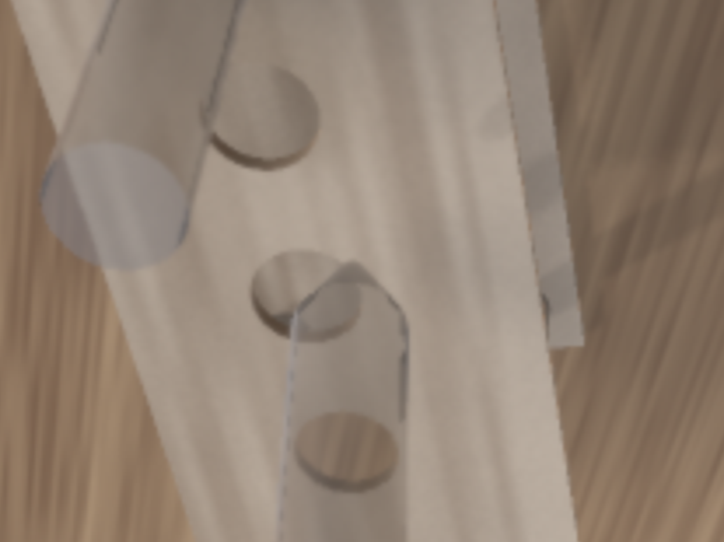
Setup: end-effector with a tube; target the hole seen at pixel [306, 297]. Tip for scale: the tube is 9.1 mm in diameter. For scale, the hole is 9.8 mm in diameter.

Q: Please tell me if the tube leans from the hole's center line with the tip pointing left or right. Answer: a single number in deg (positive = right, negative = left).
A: -4

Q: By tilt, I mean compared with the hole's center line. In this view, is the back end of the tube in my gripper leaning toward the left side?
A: No

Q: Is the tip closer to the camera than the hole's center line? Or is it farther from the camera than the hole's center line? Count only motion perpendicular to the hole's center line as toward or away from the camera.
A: Closer

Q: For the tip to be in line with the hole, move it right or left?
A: Left

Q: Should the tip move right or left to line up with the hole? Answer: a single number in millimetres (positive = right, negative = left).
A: -3

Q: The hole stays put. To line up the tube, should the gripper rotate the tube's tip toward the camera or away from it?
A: Rotate the tip 2° toward the camera.

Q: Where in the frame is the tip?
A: [352, 272]

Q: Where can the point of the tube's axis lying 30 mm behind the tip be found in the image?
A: [341, 515]

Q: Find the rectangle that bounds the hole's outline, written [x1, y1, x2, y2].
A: [250, 249, 362, 343]

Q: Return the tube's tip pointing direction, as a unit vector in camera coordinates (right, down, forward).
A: [0.00, -0.71, 0.70]

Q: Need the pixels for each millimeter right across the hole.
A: 11.6

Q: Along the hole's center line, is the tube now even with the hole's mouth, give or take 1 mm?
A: No

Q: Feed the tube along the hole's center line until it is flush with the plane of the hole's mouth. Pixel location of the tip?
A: [362, 209]

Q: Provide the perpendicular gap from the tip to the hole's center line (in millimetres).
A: 10 mm
